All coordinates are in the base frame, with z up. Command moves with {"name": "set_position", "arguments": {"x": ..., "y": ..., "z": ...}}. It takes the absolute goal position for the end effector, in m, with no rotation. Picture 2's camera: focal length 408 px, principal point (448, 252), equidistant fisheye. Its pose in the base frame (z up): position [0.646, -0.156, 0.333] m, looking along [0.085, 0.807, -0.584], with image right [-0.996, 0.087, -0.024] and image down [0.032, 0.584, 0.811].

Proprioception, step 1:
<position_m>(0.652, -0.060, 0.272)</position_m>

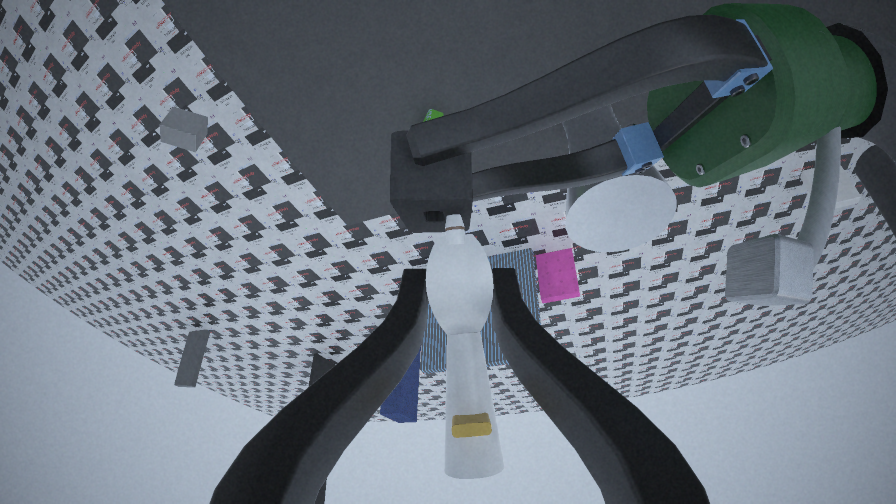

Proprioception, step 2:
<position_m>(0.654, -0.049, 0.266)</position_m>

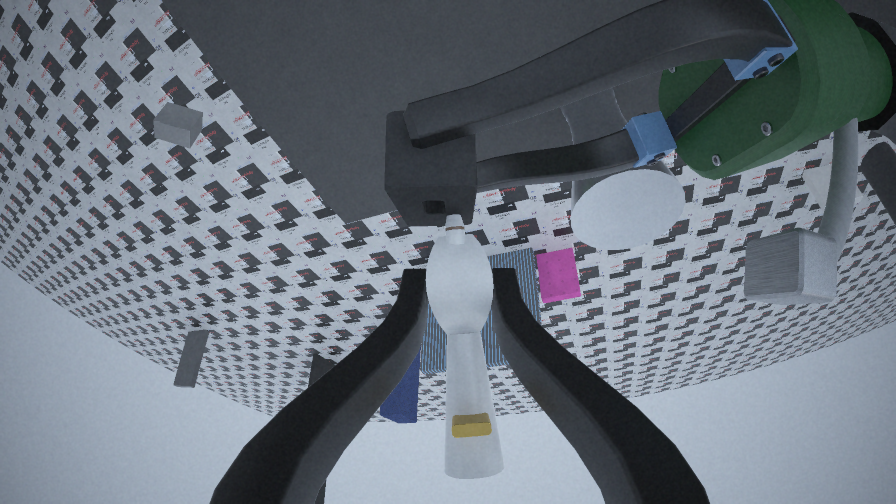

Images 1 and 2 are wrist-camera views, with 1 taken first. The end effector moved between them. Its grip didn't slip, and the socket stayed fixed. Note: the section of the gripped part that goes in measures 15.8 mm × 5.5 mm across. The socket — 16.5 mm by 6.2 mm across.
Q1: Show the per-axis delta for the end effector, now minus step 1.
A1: (0.002, 0.011, -0.006)
